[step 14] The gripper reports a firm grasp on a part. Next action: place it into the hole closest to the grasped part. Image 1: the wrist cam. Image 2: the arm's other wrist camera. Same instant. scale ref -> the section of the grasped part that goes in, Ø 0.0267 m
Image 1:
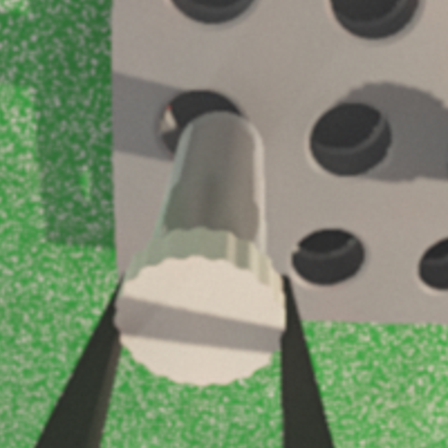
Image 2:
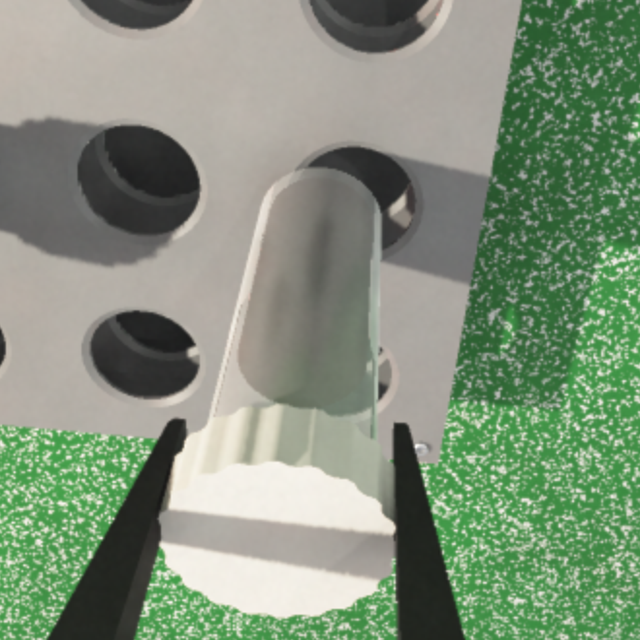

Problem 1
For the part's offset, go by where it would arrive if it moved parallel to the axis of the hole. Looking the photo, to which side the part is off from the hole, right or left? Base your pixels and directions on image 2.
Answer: Left
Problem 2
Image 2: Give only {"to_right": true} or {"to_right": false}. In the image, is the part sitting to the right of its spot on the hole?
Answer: {"to_right": false}
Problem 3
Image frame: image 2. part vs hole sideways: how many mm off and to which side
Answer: 7 mm, left
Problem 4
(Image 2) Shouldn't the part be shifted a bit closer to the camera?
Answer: No
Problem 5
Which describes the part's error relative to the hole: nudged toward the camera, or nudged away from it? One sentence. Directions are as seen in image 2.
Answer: It's nudged toward the camera.
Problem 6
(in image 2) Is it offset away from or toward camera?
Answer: Toward
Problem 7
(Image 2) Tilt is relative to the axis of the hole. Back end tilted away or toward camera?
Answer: away
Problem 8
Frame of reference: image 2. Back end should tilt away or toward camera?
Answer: toward
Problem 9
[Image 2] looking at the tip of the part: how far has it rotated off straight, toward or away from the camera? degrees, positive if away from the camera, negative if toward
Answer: -4.4°
